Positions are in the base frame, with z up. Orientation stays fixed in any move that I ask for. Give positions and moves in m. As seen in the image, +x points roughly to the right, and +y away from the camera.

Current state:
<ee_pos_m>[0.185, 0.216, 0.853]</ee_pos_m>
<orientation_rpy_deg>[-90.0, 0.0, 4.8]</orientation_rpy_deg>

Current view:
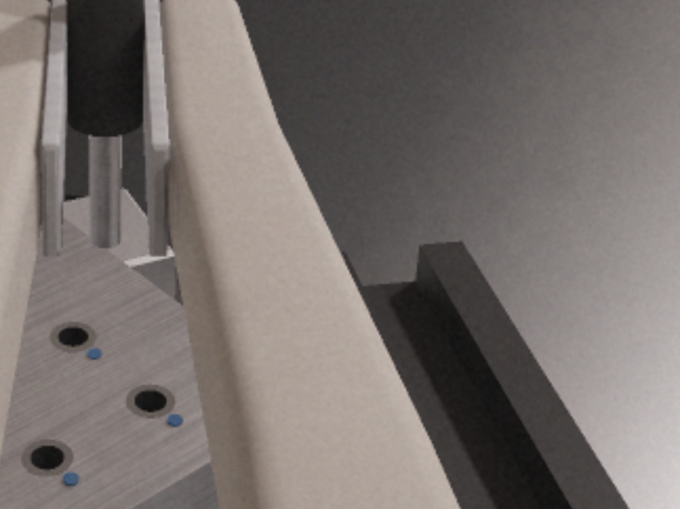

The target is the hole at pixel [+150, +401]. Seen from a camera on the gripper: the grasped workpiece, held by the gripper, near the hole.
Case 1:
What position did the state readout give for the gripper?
[0.185, 0.216, 0.853]
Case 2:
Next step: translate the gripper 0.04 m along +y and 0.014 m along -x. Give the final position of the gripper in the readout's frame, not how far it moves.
[0.171, 0.256, 0.853]
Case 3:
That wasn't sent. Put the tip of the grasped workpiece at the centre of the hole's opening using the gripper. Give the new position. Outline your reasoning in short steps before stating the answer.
Now at [0.185, 0.216, 0.853]
Move by [0.006, -0.002, -0.024]
x: 0.185 + 0.006 = 0.191
y: 0.216 - 0.002 = 0.214
z: 0.853 - 0.024 = 0.829
Final answer: [0.191, 0.214, 0.829]
